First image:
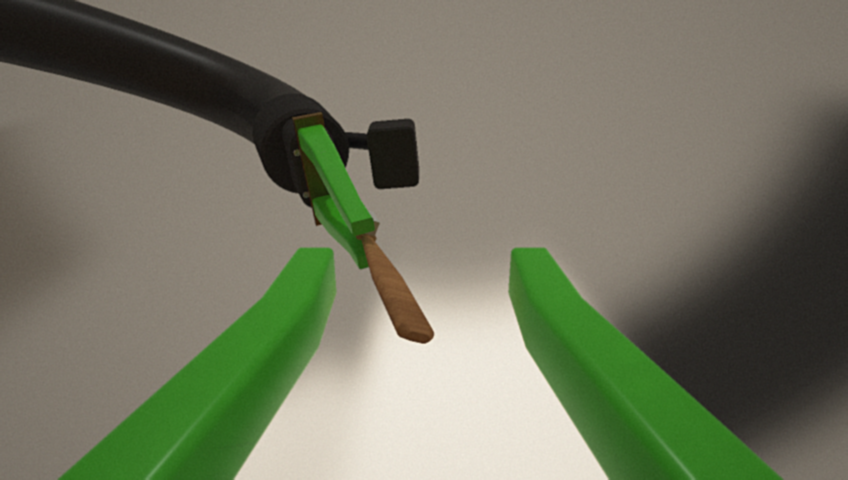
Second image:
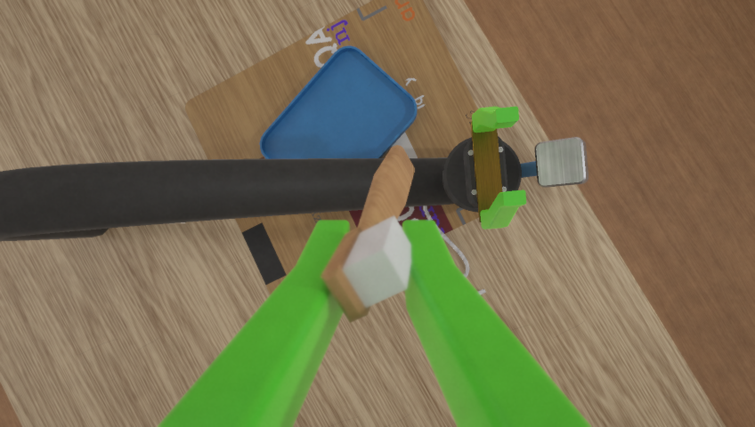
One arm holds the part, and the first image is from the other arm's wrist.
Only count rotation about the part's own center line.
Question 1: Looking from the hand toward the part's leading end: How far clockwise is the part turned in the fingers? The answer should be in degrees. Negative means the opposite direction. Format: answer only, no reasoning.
-30

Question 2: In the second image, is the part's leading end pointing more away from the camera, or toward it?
away
